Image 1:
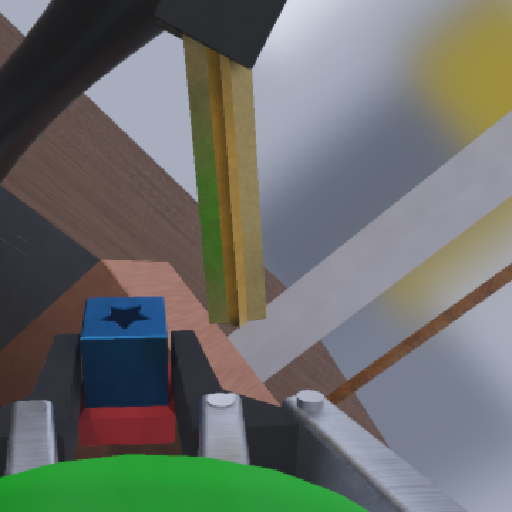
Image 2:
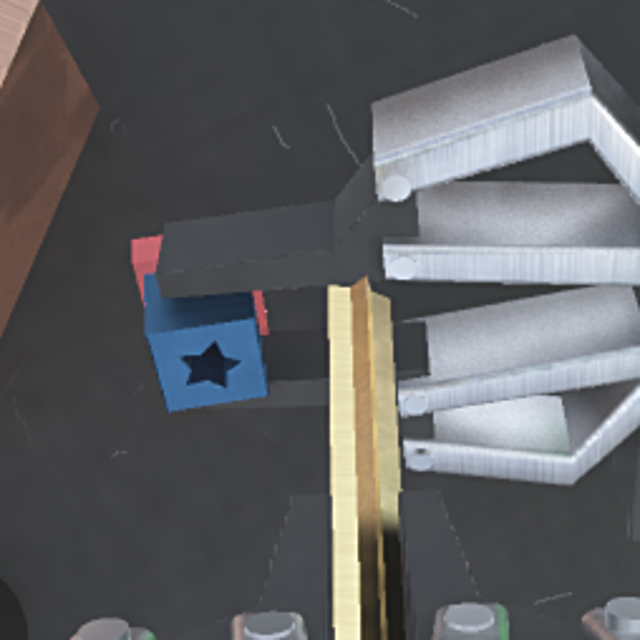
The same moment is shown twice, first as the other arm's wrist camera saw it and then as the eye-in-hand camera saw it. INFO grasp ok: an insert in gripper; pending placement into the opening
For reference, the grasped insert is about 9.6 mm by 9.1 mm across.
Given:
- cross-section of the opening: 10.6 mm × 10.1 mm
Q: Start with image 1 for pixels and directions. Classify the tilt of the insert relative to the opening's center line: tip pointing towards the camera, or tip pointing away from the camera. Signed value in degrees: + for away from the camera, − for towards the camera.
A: -8
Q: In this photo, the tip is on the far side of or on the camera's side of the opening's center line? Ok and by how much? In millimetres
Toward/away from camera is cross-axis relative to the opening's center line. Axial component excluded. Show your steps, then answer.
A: Image 1: tip at (236, 318), opening at (124, 315)
Image 2: tip at (356, 298), opening at (210, 368)
Let g be the gap along the axis, d the offset away from image 1's camera, and s the offset to the right in image 1
s ≈ 21.1 mm
In image 1 it looks -1.1 mm out along the axis: 0.88 g + 0.47 d - 0.04 s = -1.1
In image 2 it looks 22.7 mm across the axis (right is positive): -1.0 d - 0.04 s = 22.7
Solving: g = 12.3 mm, d = -23.5 mm
Answer: Camera's side, 23.5 mm
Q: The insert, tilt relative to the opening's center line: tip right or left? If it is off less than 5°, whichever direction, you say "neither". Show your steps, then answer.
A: Tip at (236, 318)
30 mm back along its center line: (223, 135)
If it were straight, that would be at (247, 138)
The difference has a component of 22.6 px left
At about 6.68 px/mm, that's 22.6 / 6.68 = 3.4 mm
Its rear end leans asin(3.4 / 30) = 7° that way, so its tip points right
Answer: Right
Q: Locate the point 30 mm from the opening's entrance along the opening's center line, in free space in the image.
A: (120, 175)
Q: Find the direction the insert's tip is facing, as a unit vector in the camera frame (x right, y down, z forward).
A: [0.11, 0.93, 0.34]
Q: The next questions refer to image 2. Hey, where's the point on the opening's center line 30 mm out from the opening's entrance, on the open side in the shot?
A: (222, 497)
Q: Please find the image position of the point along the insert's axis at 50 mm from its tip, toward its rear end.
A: (366, 582)
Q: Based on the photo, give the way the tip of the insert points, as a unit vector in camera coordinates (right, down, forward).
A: [-0.05, -0.79, 0.62]
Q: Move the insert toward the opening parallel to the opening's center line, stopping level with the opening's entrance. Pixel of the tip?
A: (344, 251)
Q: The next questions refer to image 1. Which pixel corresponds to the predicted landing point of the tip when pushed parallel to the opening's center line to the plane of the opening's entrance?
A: (233, 379)
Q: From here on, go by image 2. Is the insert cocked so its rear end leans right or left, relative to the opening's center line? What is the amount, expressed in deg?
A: Left, 8°
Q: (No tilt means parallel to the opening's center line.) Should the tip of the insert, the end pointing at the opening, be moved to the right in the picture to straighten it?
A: No
